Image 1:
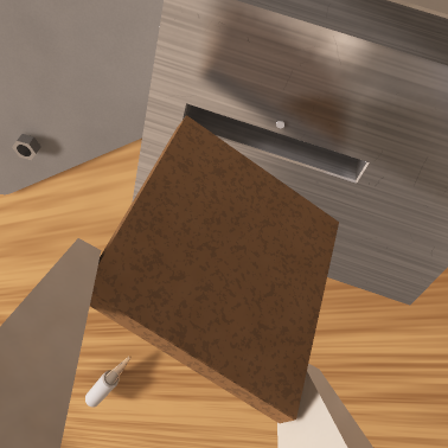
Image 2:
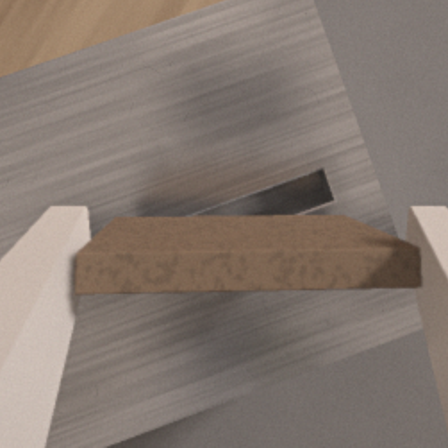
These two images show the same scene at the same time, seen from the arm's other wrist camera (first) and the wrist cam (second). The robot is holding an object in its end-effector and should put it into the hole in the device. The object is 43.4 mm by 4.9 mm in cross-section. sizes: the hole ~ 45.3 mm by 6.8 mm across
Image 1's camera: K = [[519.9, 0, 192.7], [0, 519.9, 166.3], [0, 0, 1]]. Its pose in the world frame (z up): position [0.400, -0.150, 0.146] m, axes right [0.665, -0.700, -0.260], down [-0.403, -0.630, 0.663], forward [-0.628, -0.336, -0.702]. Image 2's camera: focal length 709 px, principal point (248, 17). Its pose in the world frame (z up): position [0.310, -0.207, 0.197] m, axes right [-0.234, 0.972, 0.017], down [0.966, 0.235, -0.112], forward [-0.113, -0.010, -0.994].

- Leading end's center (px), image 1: (259, 174)
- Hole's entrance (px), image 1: (272, 143)
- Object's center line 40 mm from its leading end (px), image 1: (201, 324)
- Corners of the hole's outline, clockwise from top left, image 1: (187, 105), (367, 163), (355, 181), (182, 125)
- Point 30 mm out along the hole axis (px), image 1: (249, 235)
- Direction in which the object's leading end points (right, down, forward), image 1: [0.35, -0.67, 0.66]
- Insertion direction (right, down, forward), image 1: [0.26, -0.66, 0.70]
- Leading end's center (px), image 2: (230, 229)
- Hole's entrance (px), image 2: (225, 221)
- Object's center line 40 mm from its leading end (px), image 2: (247, 262)
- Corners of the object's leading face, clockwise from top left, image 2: (115, 217), (343, 214), (344, 241), (114, 244)
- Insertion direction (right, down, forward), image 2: [-0.02, 0.11, 0.99]
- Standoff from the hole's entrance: 1.16 cm
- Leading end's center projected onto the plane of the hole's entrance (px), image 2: (231, 218)
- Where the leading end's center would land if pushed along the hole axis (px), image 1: (267, 142)

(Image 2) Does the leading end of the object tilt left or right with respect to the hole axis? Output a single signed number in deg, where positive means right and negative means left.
-3.6

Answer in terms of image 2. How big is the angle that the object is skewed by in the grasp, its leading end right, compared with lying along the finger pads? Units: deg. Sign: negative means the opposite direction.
-4.5

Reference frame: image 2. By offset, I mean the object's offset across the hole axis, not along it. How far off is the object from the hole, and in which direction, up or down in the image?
0.6 mm up

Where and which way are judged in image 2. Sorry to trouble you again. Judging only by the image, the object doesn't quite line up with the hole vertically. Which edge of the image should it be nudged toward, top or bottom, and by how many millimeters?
Bottom, 0.6 mm

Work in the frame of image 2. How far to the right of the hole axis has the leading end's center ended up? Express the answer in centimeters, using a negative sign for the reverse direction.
0.11

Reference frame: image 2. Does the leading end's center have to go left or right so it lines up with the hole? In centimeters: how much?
Left, 0.11 cm

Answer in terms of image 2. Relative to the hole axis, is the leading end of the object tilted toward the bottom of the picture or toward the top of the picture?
Down

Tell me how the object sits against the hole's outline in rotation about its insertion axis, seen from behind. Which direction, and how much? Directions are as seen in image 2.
Clockwise, 19.1 degrees

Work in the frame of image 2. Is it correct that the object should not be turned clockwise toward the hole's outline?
Yes
